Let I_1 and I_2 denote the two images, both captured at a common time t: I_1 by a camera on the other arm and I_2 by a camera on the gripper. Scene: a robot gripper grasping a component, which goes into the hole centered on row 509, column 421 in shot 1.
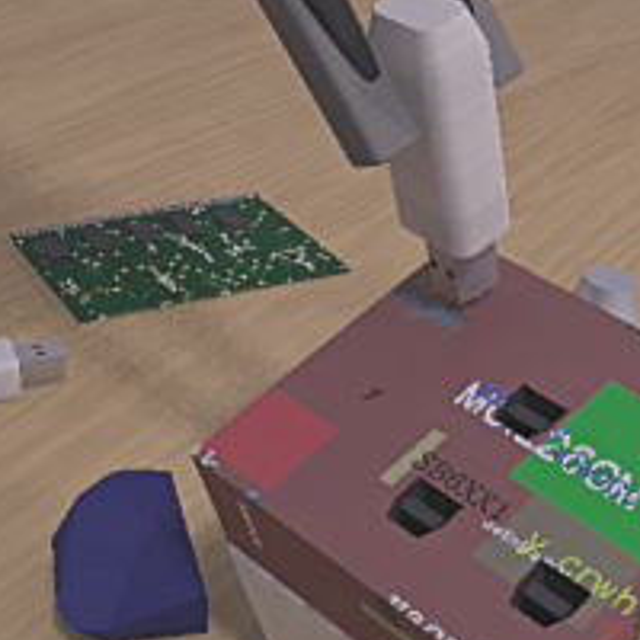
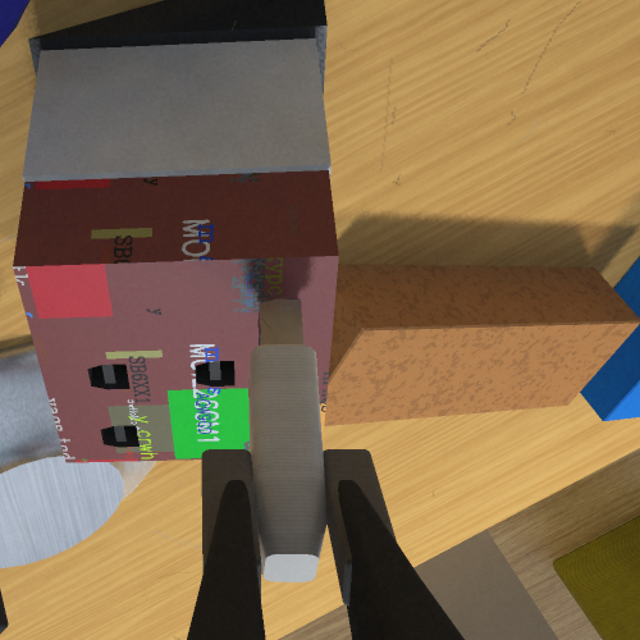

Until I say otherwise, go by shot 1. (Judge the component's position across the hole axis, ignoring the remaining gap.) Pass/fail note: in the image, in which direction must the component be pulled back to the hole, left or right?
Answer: Left
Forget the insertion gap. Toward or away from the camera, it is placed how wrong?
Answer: Too far away from the camera
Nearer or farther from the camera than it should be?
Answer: farther
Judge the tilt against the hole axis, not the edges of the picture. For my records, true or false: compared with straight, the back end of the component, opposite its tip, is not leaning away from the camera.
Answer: True
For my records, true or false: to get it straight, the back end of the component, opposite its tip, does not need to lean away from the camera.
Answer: False
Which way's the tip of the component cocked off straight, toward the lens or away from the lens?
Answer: Away
